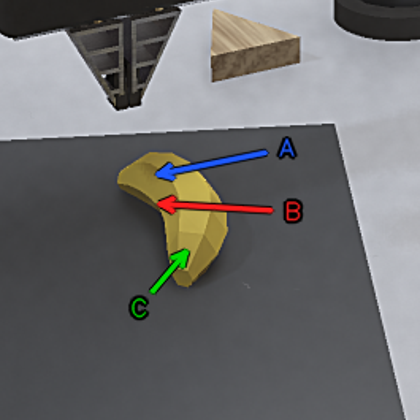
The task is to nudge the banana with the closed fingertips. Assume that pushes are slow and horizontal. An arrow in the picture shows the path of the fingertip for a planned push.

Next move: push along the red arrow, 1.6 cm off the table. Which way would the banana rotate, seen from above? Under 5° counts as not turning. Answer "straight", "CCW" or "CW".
CW
